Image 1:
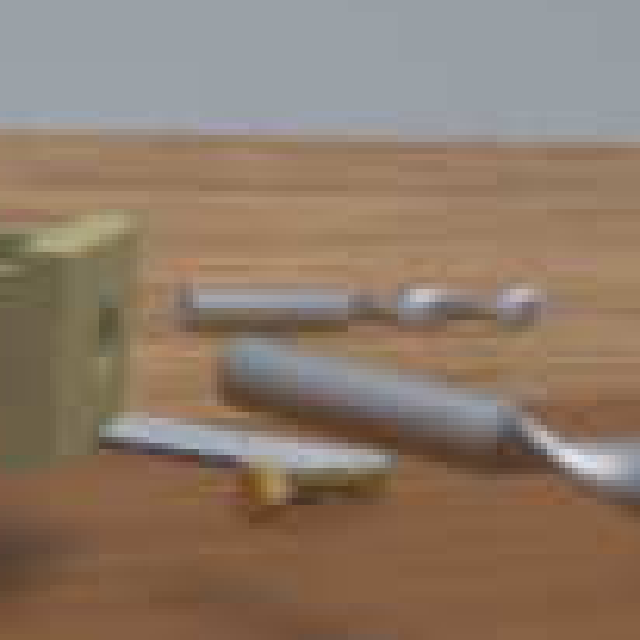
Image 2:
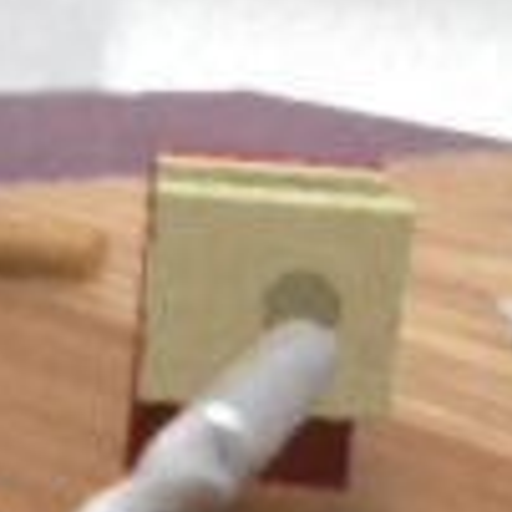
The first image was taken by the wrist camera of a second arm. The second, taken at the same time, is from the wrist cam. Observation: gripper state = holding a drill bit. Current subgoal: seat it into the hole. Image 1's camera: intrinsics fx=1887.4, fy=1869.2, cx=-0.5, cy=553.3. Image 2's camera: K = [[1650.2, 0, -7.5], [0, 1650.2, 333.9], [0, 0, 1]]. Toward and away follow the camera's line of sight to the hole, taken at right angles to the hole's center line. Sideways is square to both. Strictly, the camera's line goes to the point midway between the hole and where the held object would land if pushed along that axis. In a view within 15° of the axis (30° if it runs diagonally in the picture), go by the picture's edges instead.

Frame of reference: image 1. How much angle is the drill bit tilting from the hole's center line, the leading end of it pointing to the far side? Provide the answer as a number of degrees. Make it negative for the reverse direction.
18
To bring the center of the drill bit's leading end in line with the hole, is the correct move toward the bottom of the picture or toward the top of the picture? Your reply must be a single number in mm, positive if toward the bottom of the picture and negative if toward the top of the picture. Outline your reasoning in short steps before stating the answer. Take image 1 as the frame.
Leading end at x=231, y=369, hole at x=106, y=339
Gap along the axis ≈ 18.8 mm
Pushed straight in, it lands at x=102, y=350
Its miss has a component of 11.3 px toward the bottom of the picture
Scale that way ≈ 6.99 px/mm
Offset = 11.3 / 6.99 = 1.6 mm
Answer: -1.6
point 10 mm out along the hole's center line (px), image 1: x=174, y=349
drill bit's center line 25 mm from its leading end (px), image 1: x=391, y=411
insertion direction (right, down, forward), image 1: [-0.94, -0.18, 0.31]
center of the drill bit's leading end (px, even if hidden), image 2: x=301, y=357
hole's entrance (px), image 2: x=300, y=312
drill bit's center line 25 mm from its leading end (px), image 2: x=250, y=411
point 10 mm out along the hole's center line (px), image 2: x=307, y=330
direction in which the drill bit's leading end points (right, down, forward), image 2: [0.40, -0.23, 0.89]
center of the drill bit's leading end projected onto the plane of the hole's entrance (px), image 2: x=288, y=320
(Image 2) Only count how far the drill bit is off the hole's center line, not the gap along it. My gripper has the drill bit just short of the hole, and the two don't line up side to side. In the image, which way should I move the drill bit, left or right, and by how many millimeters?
Right, 1.9 mm
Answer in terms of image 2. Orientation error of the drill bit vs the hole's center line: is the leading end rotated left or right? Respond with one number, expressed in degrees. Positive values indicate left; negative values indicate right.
-17
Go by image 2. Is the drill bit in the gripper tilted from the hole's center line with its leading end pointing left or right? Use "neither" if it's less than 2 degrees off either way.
right
